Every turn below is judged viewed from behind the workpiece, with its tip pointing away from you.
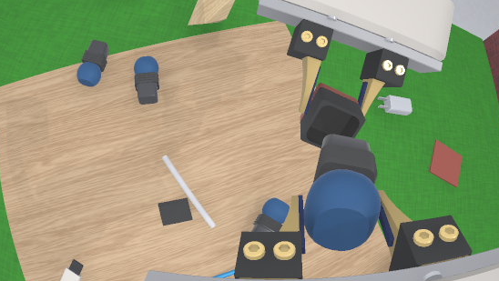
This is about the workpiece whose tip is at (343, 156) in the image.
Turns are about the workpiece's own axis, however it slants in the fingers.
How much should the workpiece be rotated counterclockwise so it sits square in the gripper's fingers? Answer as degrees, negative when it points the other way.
11
